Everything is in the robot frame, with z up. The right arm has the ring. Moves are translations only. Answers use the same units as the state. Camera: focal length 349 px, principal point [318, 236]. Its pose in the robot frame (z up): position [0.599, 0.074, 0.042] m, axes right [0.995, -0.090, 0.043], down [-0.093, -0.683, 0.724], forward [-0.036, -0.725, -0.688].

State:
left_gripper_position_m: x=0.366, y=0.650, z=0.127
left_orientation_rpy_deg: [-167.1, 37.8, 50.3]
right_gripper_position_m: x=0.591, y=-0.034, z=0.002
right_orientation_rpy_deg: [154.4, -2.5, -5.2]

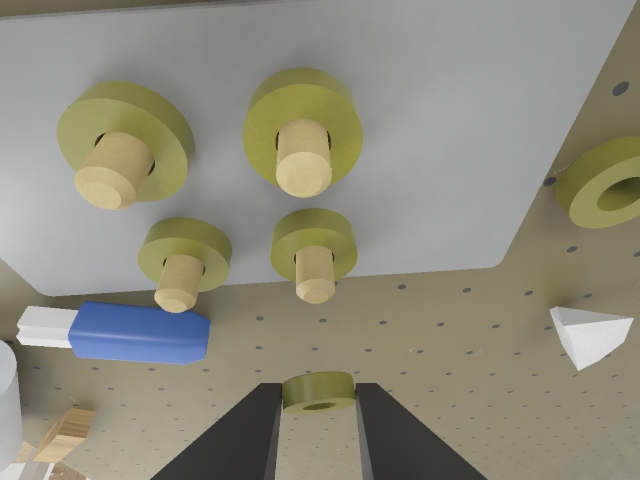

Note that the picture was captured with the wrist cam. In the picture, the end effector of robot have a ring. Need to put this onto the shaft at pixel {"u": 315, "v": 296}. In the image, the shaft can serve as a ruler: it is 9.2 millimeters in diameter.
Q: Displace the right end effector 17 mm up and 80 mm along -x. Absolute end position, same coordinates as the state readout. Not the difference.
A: x=0.511, y=-0.034, z=0.019
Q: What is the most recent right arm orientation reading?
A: [154.4, -2.5, -5.2]
